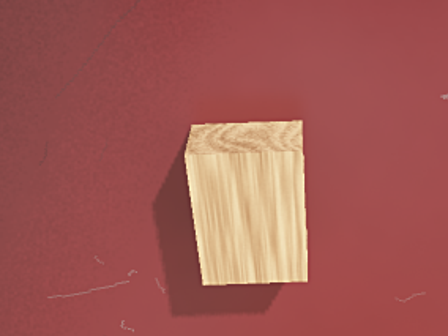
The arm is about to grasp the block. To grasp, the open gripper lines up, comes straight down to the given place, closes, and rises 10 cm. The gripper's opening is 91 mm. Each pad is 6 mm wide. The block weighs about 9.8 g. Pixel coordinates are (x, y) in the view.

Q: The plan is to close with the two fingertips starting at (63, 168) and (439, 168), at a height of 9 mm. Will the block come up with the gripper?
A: Yes
